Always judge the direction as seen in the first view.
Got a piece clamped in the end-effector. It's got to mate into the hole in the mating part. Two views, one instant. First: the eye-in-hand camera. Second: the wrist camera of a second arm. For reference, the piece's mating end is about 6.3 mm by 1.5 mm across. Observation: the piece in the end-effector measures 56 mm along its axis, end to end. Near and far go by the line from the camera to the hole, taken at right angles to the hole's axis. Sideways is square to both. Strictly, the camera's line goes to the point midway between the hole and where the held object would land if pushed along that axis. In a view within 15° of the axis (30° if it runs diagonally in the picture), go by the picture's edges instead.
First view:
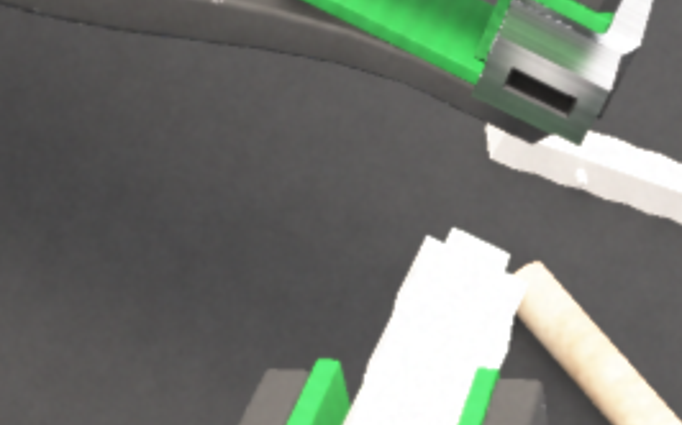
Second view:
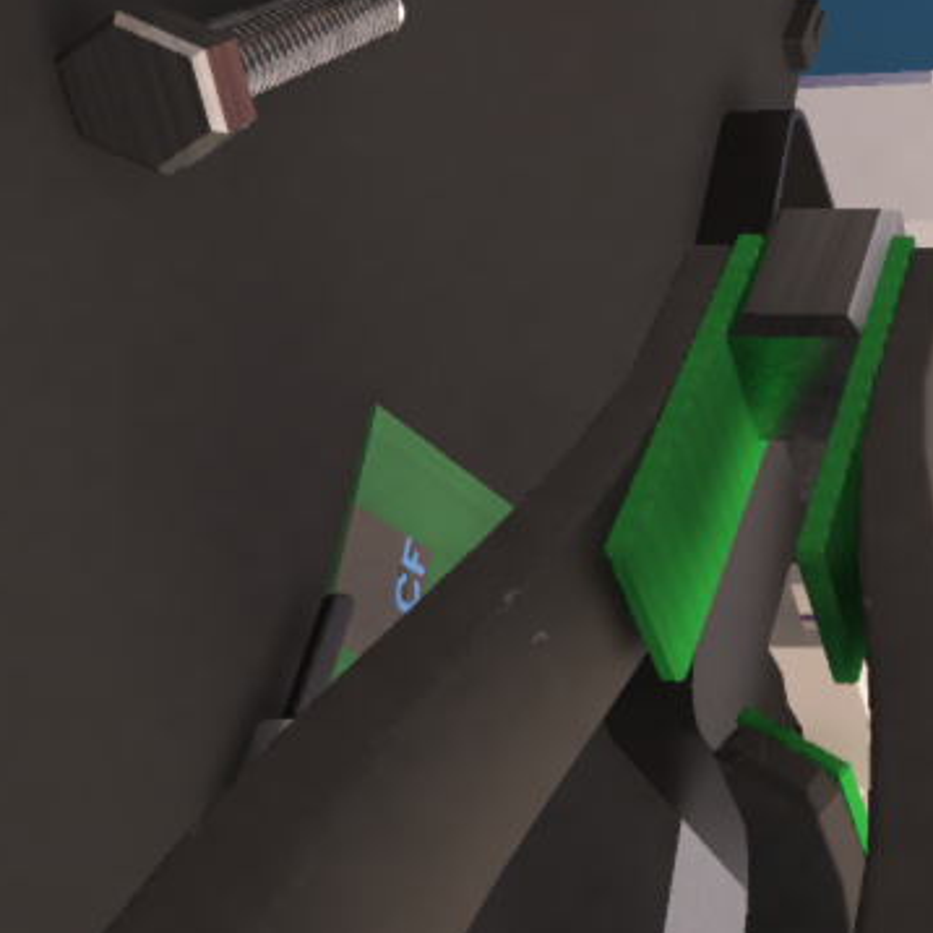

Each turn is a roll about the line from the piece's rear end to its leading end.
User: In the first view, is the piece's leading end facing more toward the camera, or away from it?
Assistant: Away
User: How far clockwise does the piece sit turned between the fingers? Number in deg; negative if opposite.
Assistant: 29
